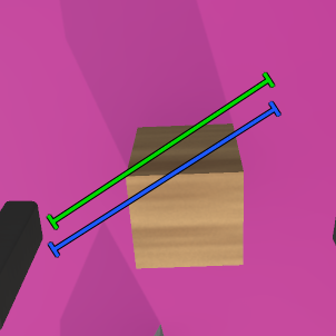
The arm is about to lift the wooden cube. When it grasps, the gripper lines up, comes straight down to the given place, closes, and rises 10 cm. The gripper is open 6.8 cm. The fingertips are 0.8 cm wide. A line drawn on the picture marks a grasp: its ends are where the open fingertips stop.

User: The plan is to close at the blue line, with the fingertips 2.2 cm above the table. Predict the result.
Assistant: It slips out as the fingers close.
